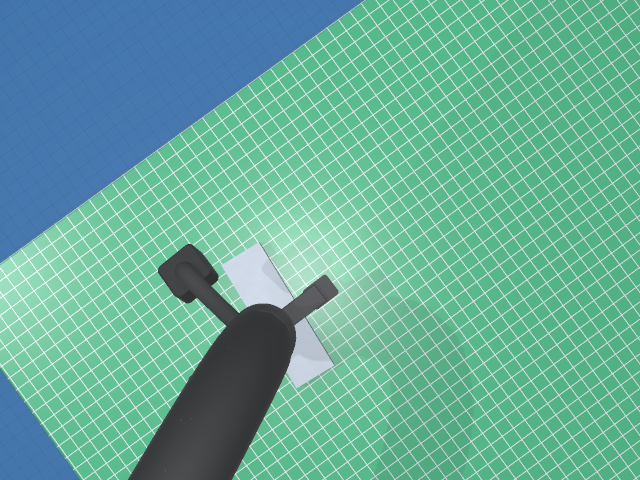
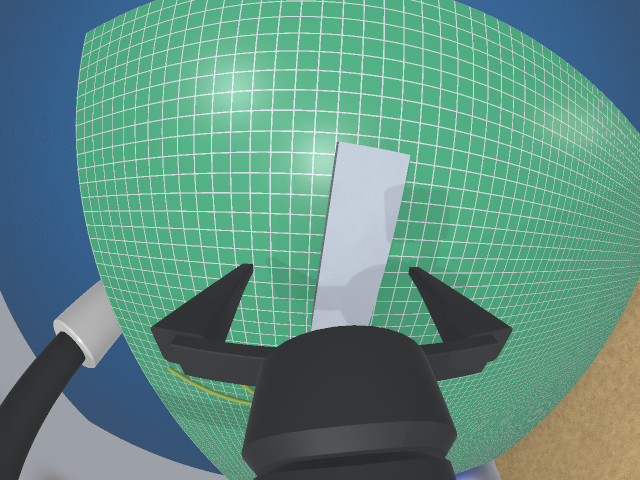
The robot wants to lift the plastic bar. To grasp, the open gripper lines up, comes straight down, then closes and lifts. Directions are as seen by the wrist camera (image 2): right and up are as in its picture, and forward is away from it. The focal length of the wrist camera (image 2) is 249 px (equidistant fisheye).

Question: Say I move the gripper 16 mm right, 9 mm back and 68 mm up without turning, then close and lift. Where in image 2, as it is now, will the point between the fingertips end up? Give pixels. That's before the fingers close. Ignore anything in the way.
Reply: (360, 151)

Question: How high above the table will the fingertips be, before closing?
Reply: 8 mm

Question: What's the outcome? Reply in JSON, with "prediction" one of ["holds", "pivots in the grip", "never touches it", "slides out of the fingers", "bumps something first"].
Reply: {"prediction": "holds"}
